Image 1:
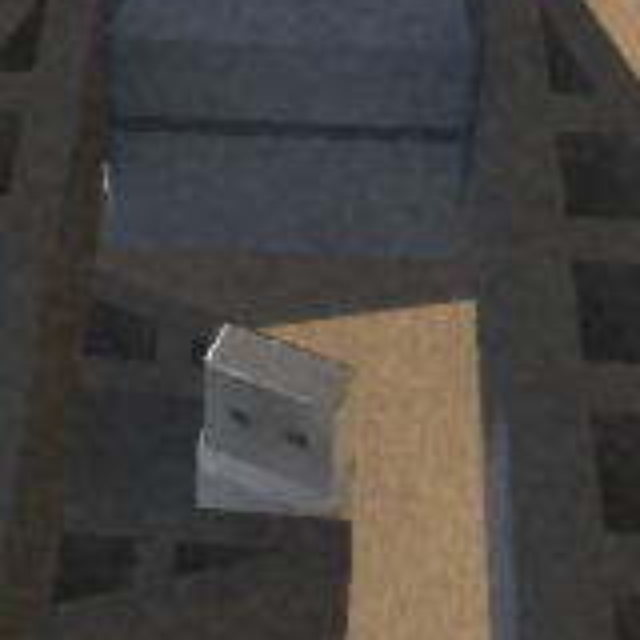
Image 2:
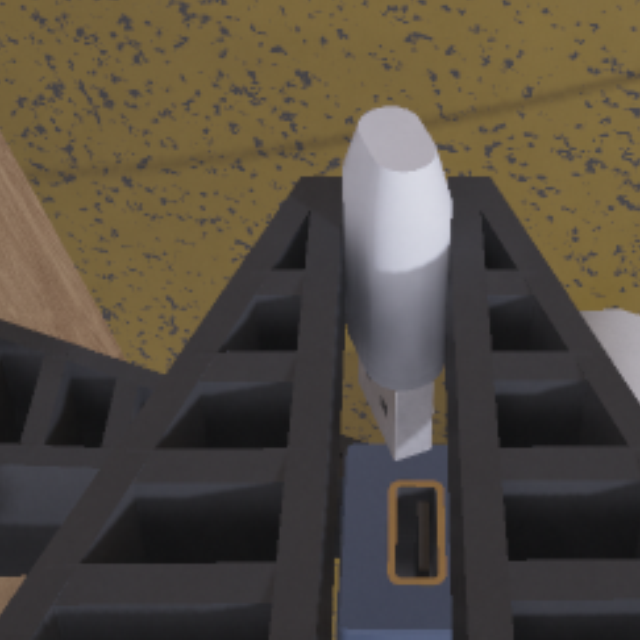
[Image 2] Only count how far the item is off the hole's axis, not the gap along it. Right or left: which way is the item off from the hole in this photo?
It's off to the left.
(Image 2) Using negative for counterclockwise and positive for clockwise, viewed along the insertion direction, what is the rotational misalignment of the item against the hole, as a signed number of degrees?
-21°
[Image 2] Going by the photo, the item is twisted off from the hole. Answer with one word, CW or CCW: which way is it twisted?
CCW
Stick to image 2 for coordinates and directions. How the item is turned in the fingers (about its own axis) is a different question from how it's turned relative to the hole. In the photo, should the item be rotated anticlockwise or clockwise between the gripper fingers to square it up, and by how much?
It should be rotated 21° clockwise between the fingers.
